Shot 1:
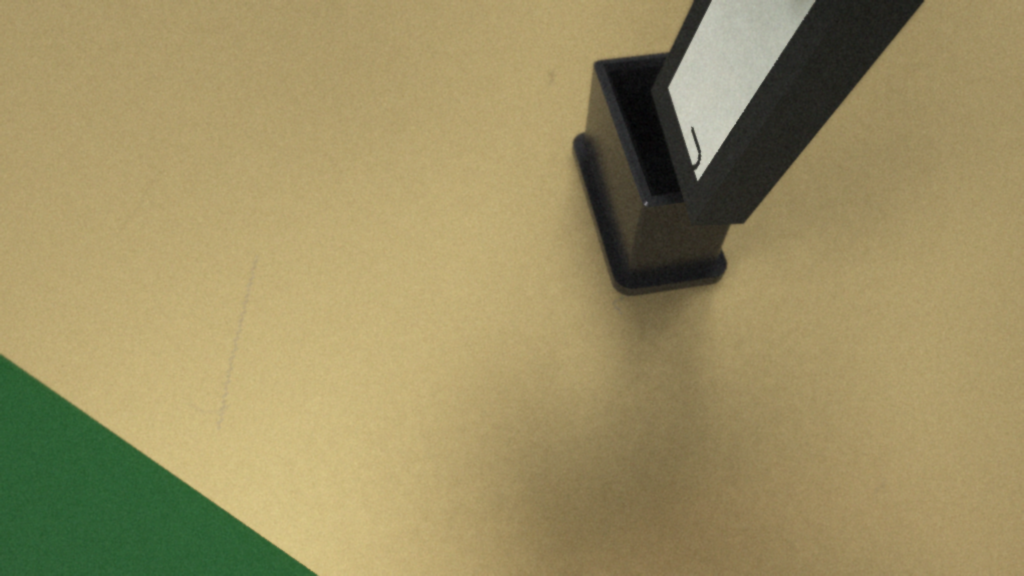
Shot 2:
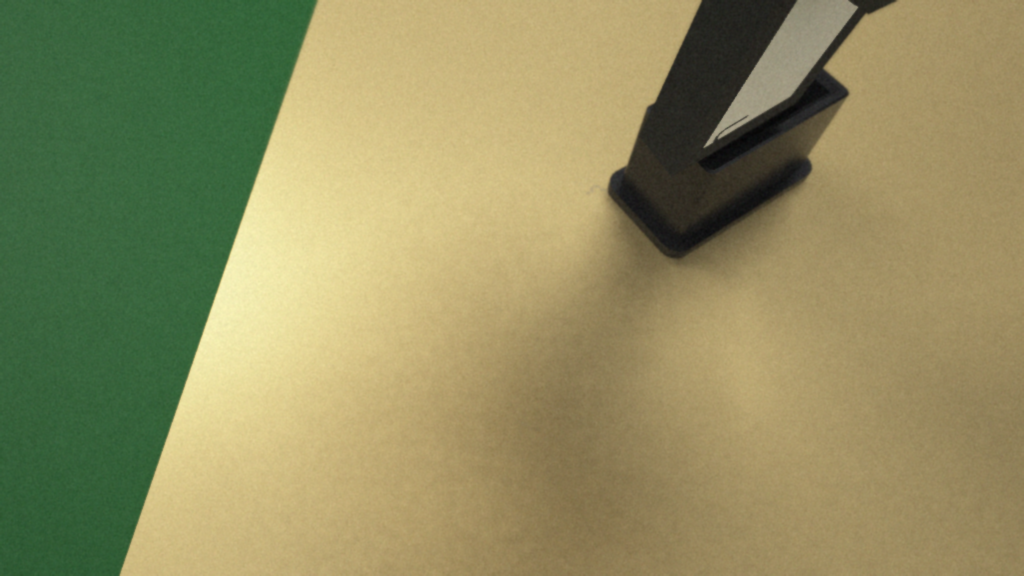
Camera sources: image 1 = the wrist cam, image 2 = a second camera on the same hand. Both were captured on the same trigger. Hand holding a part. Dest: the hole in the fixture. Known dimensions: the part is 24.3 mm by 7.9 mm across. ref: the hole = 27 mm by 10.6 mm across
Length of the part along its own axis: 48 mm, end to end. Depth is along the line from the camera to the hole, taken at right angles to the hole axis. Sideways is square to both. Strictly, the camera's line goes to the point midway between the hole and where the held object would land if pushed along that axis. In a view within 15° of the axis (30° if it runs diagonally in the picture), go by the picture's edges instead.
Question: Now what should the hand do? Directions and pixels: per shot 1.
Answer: Swing the part's top 10.4° left, pivoting on its tip. Move the part 0.6 cm left and 0.8 cm farther from the camera. Then slide it straight in.
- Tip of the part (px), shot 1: [695, 154]
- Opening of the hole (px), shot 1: [664, 120]
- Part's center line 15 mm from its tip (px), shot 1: [739, 81]
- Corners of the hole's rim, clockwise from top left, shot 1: [609, 67], [672, 59], [726, 181], [656, 191]
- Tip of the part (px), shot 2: [718, 119]
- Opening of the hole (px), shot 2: [751, 98]
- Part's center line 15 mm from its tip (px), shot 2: [757, 57]
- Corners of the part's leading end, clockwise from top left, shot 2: [639, 136], [763, 65], [795, 103], [671, 177]
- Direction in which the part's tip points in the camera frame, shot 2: [-0.07, 0.32, 0.94]
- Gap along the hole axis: 0.2 cm
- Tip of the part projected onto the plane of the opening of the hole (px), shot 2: [714, 128]
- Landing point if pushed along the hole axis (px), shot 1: [692, 164]
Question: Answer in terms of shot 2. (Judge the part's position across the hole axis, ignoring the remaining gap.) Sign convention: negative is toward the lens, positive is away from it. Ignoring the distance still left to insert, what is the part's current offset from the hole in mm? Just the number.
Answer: -9
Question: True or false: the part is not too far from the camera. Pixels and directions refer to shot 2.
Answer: True
